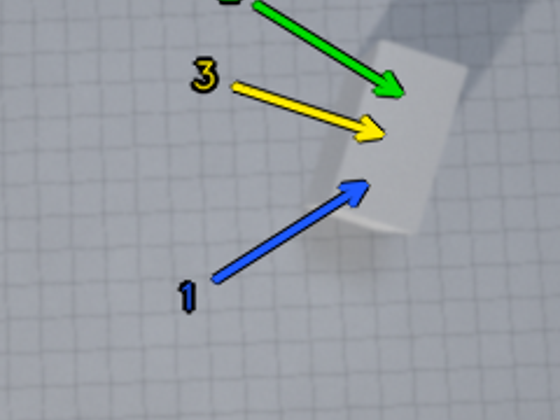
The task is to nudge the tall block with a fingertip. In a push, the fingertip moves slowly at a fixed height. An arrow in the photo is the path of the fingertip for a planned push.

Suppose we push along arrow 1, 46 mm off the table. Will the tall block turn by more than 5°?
Yes
